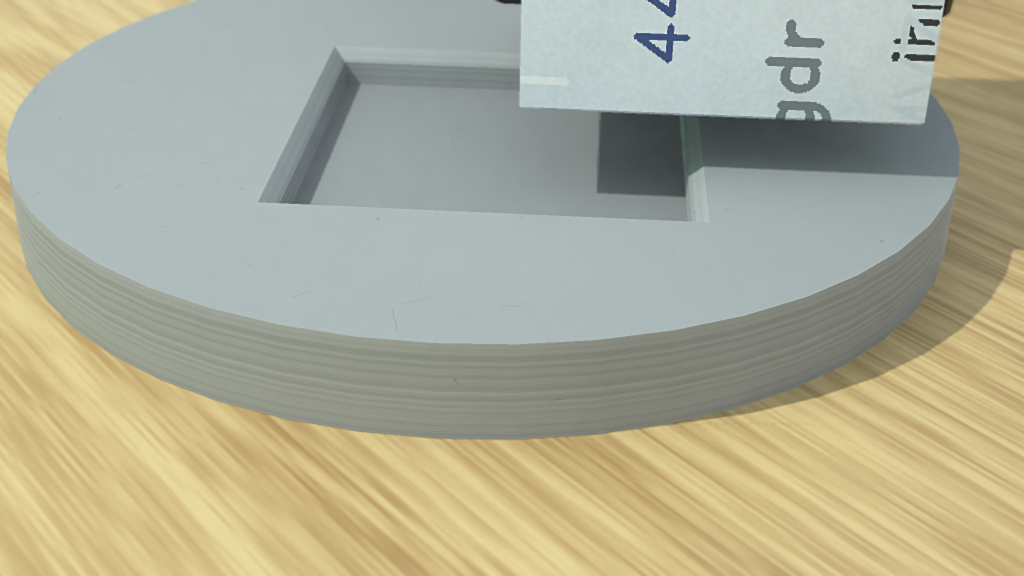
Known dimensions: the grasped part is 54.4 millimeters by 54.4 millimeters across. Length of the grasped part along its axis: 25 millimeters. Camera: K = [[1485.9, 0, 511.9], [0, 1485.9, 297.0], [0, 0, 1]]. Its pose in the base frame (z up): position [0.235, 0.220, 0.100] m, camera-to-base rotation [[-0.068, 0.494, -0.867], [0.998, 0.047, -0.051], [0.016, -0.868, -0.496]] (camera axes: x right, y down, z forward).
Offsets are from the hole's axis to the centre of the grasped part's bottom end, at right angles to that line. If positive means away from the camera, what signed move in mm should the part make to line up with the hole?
-12.0 mm

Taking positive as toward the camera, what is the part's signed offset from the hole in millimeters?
-12.0 mm

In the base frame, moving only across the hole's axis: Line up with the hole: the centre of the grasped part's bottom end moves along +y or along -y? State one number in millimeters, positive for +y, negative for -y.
-31.0

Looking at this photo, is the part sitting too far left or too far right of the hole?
It's sitting too far right.

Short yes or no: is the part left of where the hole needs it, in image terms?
No

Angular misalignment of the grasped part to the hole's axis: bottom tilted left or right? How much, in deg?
0°

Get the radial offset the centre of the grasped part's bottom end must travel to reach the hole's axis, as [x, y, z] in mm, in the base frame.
[11.8, -31.0, 0.0]

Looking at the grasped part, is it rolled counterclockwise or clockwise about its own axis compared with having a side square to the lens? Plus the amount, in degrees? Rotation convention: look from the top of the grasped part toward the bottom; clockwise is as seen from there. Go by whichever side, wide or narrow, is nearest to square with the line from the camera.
counterclockwise, 4°

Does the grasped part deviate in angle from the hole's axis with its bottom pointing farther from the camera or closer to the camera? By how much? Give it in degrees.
0°

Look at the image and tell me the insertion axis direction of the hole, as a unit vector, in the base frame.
[0.00, 0.00, -1.00]
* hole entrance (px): (499, 123)
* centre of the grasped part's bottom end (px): (710, 47)
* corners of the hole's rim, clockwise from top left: (344, 50), (680, 63), (693, 214), (275, 196)
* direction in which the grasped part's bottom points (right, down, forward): [-0.02, 0.87, 0.50]

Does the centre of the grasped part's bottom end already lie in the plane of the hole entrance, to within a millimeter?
no
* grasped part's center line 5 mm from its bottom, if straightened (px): (713, 15)
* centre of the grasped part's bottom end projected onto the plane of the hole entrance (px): (705, 101)
